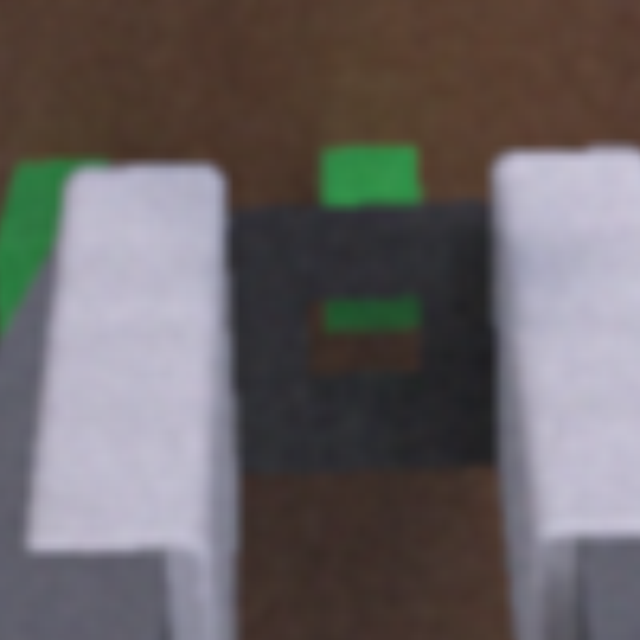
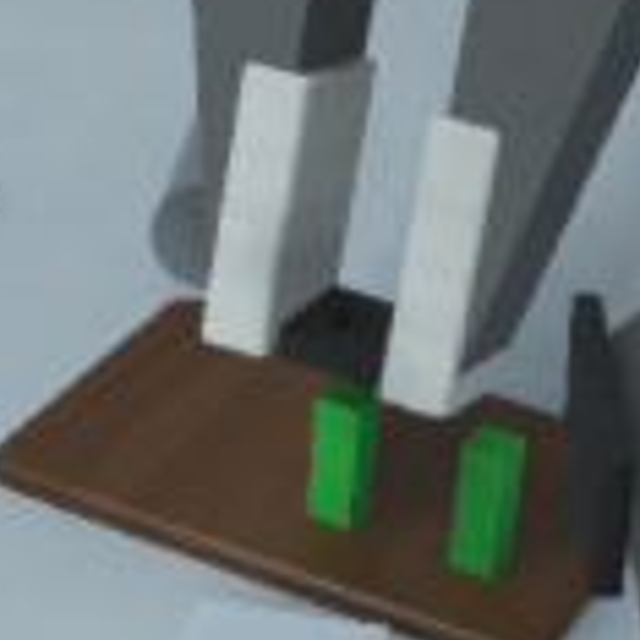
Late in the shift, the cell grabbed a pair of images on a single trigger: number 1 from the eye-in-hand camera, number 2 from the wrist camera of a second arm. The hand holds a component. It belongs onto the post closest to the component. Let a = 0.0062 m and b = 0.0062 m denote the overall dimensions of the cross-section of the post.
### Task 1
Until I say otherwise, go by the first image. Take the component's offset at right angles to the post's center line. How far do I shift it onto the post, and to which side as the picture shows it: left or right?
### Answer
1 mm to the right

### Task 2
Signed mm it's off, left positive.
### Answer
1 mm

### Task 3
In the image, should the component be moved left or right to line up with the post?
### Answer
Right
